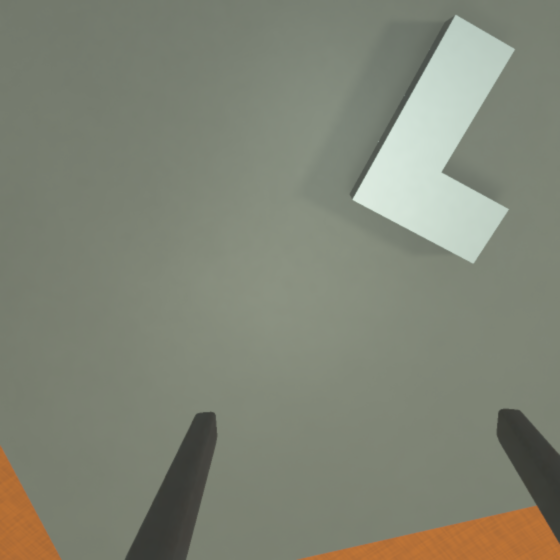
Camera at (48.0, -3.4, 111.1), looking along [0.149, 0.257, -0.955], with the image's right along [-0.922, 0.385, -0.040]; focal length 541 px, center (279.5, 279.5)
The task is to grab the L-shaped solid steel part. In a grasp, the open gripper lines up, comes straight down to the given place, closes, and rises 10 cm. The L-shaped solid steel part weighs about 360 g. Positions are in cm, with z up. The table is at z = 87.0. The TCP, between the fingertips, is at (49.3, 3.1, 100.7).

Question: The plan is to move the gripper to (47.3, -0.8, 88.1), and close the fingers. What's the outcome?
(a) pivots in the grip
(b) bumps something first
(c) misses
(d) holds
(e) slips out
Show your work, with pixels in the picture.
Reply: Open fingertips: (268, 168) and (415, 164)
Their height above the table: 1.1 cm
Way in: a finger hits the L-shaped solid steel part at (419, 173).
Answer: b

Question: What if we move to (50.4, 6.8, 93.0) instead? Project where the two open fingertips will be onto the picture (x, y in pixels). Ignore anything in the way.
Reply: (262, 403) and (426, 401)

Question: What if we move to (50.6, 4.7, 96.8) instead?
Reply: (221, 412) and (426, 410)

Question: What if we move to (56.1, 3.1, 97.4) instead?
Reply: (28, 436) and (232, 435)
